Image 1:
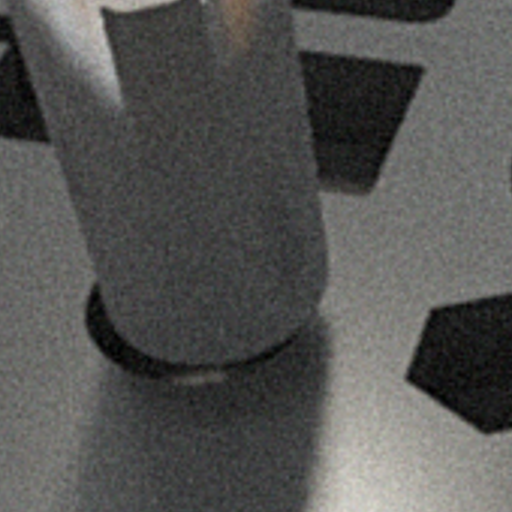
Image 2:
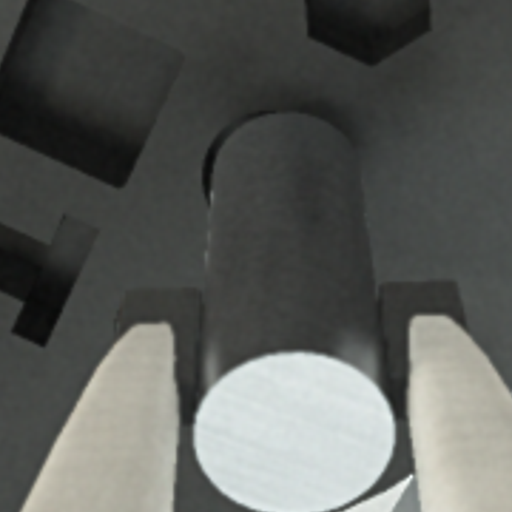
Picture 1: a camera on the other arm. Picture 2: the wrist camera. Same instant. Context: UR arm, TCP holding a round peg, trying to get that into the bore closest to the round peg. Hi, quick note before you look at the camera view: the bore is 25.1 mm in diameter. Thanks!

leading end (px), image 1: (215,276)
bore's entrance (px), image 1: (195,304)
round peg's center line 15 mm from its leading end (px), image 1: (191,172)
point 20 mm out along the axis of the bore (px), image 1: (177,155)
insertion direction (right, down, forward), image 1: [0.06, 0.63, 0.78]
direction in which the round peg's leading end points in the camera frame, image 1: [0.15, 0.54, 0.83]
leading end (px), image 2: (286,179)
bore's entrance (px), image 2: (275,179)
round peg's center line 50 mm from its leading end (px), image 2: (291,354)
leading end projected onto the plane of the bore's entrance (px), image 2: (289,166)
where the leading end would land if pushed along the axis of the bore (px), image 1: (220,315)
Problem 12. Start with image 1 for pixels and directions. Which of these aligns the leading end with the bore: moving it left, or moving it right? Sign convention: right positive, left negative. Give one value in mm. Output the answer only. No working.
-2.5
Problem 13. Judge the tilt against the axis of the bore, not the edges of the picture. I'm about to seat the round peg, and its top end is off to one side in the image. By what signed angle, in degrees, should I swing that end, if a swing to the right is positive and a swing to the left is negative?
5°
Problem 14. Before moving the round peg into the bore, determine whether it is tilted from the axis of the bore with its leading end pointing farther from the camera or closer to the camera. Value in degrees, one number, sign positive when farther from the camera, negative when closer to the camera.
5
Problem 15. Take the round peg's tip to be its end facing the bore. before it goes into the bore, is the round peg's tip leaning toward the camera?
no
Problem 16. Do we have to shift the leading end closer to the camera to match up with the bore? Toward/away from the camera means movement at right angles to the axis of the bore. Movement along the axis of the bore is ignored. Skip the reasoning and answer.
no
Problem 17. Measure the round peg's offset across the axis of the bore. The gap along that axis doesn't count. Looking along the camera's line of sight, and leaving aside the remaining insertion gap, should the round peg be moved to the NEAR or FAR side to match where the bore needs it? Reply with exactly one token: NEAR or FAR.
FAR
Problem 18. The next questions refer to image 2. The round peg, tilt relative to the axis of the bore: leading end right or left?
left
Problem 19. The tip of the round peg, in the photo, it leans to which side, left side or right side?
left
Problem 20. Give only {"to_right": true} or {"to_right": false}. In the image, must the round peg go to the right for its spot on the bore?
{"to_right": false}
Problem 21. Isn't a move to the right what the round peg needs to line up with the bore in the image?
No
